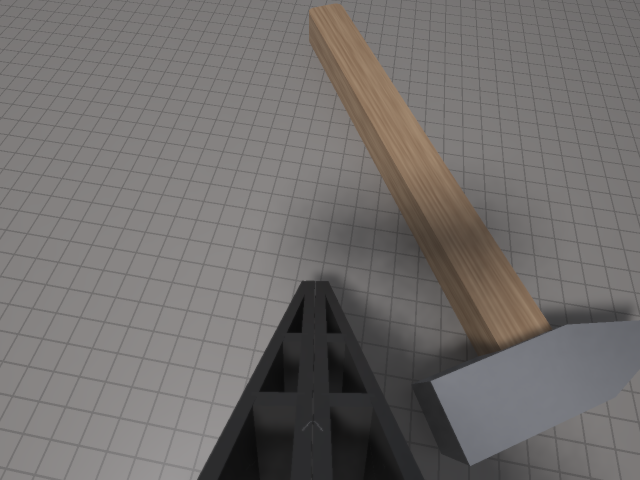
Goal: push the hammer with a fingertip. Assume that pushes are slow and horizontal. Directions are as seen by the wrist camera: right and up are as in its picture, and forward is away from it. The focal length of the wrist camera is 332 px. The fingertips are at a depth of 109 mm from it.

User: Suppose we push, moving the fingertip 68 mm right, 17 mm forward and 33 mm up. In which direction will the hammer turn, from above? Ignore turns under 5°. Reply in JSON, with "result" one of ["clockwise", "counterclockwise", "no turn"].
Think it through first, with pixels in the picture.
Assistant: The push goes from (314, 299) to (494, 205).
In the picture, it goes mostly right.
The center of mass is at (506, 337).
The push's line passes above the center of mass.
Pushing right, above the center of mass, turns it clockwise.
Answer: {"result": "clockwise"}
